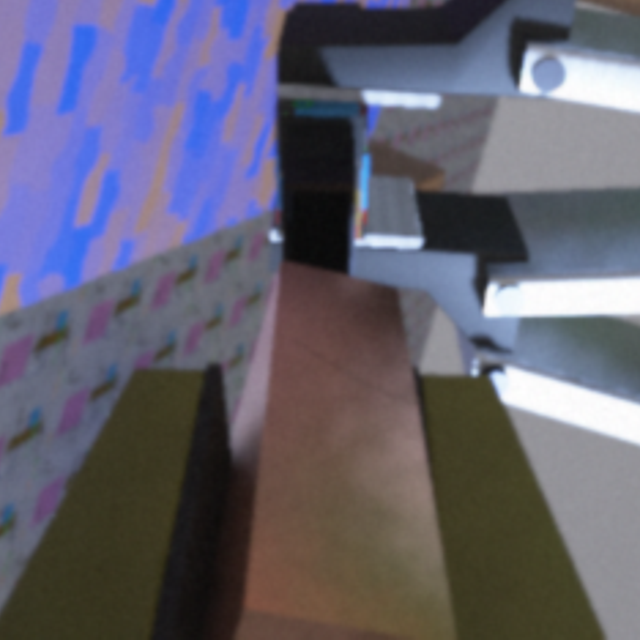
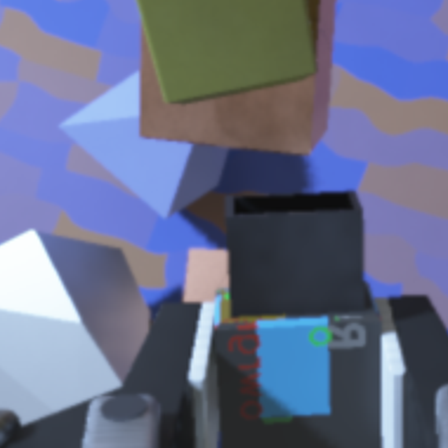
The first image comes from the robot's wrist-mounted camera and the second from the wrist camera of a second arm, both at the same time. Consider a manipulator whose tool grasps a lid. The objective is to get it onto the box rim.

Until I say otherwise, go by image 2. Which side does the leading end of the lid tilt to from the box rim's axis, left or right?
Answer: Left
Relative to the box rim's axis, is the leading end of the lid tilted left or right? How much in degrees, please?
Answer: 5° left
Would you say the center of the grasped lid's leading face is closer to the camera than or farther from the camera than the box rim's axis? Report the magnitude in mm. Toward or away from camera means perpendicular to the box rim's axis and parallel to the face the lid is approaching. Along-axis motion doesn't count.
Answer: 0 mm
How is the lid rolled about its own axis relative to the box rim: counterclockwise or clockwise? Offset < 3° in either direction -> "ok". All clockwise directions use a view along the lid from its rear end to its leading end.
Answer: Clockwise
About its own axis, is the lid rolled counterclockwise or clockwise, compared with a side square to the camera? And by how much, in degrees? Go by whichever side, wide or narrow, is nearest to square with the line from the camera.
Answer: 13° clockwise
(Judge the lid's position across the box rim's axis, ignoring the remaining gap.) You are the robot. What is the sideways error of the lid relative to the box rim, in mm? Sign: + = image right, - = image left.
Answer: -6 mm
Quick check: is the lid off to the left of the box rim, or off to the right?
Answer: It's off to the left.
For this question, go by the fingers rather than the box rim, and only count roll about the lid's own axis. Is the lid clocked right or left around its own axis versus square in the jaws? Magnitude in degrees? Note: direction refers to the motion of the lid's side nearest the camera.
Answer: 14° left
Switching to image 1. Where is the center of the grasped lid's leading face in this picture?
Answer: (314, 354)
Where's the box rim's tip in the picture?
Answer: (318, 245)
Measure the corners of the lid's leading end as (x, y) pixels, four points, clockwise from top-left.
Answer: (280, 258), (397, 284), (345, 443), (234, 421)
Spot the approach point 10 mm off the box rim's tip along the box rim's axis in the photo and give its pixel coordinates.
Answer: (315, 315)
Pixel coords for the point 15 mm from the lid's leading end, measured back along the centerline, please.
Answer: (311, 500)
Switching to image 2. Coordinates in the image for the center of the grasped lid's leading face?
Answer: (236, 135)
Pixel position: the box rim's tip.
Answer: (292, 203)
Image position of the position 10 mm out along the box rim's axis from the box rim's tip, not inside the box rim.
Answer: (290, 121)
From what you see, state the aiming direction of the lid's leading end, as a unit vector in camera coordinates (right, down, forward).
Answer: [-0.06, 0.96, 0.28]
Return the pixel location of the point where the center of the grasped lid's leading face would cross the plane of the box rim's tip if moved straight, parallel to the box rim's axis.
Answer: (239, 205)
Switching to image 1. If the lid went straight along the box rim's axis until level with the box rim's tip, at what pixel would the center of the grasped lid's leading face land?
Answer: (317, 291)
